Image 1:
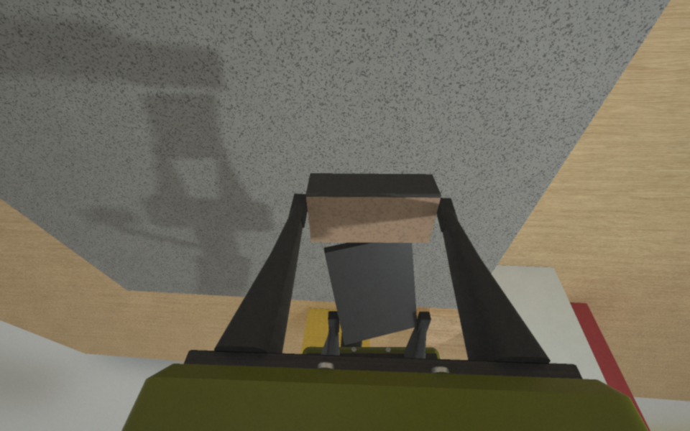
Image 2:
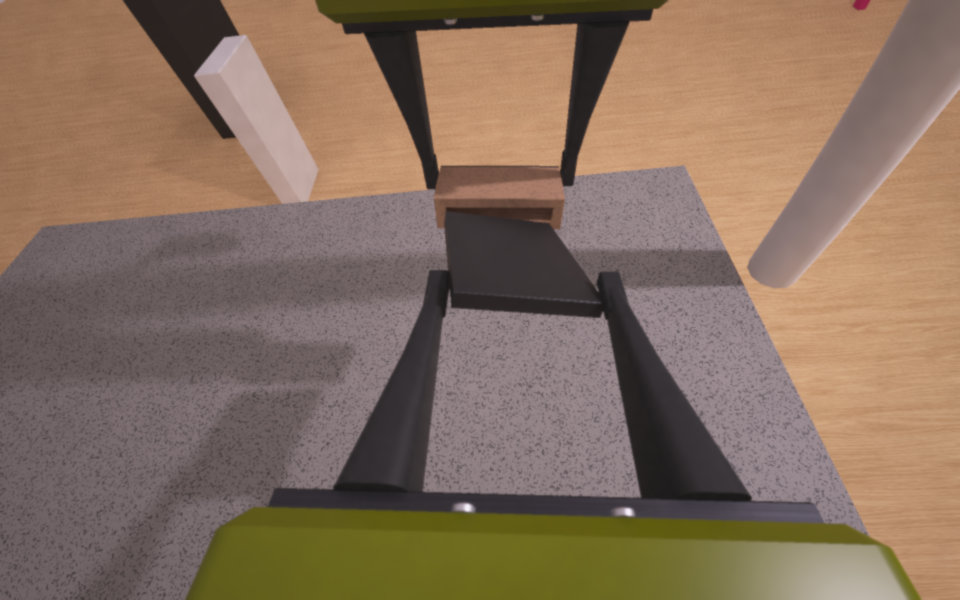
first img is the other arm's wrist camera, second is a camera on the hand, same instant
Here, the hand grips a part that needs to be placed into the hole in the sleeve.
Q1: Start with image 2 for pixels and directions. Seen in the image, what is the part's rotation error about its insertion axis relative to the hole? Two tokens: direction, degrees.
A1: clockwise 11

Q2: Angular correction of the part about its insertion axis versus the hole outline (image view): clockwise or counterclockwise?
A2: counterclockwise

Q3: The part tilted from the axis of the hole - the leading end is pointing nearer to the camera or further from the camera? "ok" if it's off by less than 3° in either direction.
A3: further

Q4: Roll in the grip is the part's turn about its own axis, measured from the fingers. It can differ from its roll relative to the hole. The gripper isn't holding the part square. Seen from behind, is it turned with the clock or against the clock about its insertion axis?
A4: It's turned with the clock.

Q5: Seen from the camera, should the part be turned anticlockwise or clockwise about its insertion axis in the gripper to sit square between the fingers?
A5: Anticlockwise

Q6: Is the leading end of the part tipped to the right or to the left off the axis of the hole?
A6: left

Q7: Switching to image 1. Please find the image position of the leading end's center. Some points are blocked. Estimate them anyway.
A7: (367, 240)

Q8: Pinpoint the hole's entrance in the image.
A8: (369, 231)

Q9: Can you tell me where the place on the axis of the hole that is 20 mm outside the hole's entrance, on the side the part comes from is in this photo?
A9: (367, 252)

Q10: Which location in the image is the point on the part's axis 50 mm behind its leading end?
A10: (375, 299)

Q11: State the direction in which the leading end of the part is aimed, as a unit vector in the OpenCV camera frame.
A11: [-0.15, -0.90, -0.41]

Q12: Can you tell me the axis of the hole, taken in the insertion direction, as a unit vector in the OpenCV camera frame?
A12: [0.01, -0.77, -0.63]

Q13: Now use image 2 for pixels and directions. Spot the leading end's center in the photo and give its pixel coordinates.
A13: (497, 223)

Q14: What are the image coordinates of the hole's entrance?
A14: (498, 214)

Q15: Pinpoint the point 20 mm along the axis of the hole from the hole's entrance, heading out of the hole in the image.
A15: (498, 236)

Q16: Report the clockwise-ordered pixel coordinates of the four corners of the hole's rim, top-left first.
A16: (445, 207), (552, 208), (550, 221), (446, 220)

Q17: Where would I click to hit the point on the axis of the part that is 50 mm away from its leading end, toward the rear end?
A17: (514, 264)

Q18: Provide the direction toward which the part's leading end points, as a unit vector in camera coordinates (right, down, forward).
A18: [-0.12, -0.52, 0.85]

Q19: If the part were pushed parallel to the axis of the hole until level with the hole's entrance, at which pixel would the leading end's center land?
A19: (497, 214)

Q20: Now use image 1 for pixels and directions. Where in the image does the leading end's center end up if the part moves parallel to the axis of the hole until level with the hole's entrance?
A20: (368, 231)
